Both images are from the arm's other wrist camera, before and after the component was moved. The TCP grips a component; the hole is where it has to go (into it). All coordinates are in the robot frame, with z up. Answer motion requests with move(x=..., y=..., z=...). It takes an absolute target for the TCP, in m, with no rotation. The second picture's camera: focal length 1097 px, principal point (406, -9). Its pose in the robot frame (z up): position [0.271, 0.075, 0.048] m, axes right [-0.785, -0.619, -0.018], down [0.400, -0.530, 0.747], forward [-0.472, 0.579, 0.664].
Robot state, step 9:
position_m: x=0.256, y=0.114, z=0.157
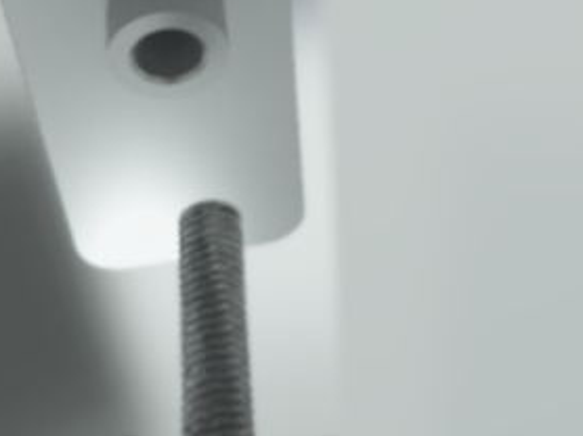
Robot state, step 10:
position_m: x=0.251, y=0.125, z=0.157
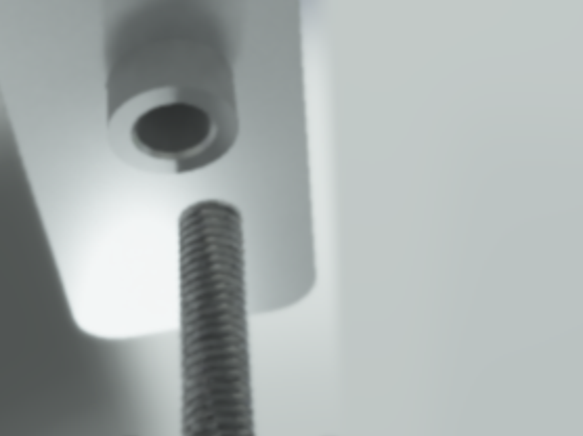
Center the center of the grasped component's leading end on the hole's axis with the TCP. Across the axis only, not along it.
move(x=0.253, y=0.126, z=0.144)
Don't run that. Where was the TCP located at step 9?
x=0.256, y=0.114, z=0.157
